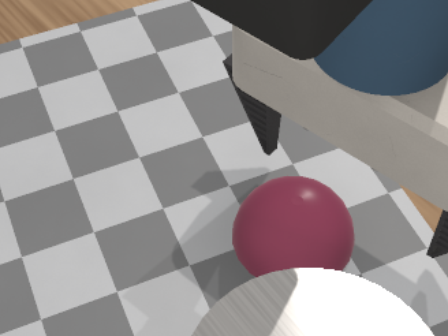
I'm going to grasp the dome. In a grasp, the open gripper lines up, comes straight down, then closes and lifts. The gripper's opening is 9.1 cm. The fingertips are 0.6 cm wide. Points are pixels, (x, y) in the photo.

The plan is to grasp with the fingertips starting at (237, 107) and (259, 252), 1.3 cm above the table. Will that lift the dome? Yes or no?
No
